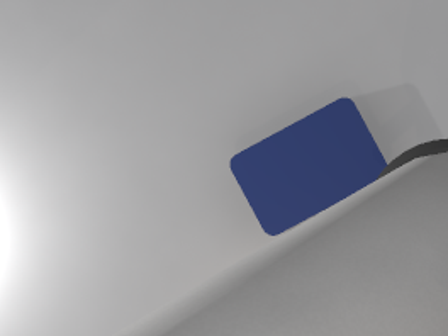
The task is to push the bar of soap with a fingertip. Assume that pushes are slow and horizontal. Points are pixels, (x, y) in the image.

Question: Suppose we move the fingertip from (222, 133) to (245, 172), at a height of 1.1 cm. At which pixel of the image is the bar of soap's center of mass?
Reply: (310, 166)

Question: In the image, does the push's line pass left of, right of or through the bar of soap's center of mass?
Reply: Left of it

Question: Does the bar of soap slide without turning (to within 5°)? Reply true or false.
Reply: false
